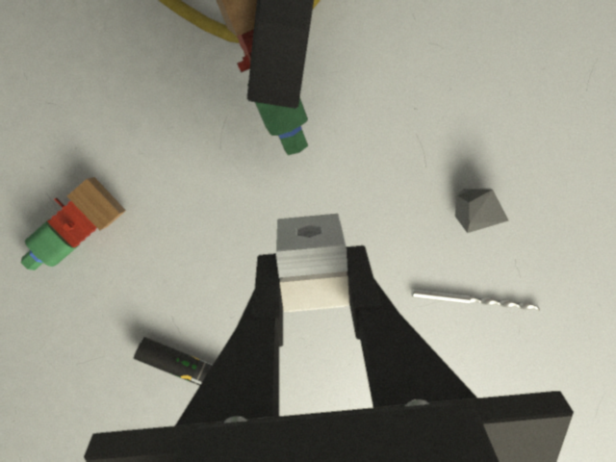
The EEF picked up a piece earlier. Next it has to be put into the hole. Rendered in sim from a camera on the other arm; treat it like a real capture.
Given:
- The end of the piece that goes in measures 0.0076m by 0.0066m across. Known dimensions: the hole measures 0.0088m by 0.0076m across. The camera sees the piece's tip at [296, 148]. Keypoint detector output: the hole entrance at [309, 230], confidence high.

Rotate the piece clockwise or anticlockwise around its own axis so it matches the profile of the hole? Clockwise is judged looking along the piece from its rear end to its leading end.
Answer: Clockwise
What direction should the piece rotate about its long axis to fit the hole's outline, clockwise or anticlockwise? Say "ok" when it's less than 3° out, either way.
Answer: Clockwise
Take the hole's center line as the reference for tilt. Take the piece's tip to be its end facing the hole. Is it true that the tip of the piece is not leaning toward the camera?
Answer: Yes
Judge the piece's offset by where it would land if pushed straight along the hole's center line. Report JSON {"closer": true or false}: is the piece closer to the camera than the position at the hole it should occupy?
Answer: {"closer": true}
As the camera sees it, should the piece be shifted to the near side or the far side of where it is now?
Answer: the far side
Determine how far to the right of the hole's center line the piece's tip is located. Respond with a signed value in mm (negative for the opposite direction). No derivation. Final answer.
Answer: -1.4
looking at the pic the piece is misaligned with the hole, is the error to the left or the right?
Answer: to the left
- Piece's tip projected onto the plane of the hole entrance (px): [304, 233]
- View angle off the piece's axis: 68°
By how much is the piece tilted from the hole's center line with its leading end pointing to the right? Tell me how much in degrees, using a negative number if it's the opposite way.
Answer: 15
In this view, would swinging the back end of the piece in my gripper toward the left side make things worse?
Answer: Yes
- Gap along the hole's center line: 27.3 mm
